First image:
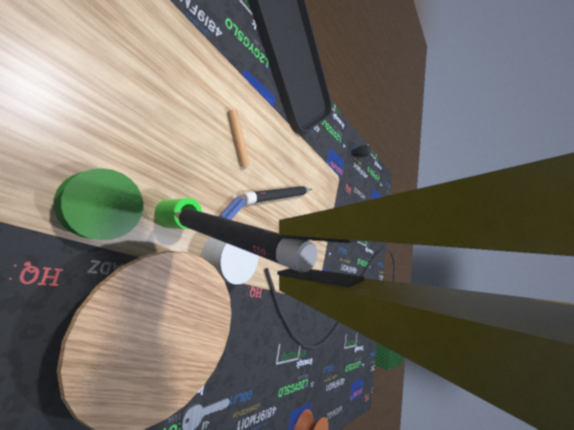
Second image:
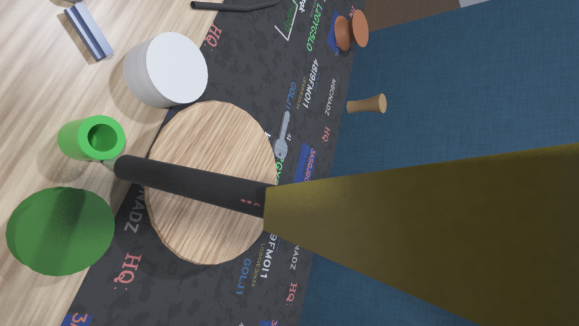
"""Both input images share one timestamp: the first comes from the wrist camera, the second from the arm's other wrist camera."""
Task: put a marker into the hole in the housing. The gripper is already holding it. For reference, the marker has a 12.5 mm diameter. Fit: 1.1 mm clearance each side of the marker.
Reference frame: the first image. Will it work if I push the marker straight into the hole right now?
No. Tilt the marker's rear end 7.9° toward the top of the picture and 7.1° away from the viewer, pivoting on its leading end. Move the marker 12 mm away from the viewer. Then slide it straight in.
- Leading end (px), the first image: (174,213)
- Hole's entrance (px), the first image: (189,213)
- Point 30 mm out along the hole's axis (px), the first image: (214,213)
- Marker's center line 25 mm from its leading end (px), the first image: (190,218)
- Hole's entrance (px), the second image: (102,137)
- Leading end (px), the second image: (100,161)
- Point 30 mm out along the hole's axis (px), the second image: (130,134)
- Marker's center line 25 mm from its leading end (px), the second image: (129,168)
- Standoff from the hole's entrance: 1 mm
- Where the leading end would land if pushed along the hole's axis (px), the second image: (99,161)
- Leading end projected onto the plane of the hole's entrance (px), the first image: (173,213)
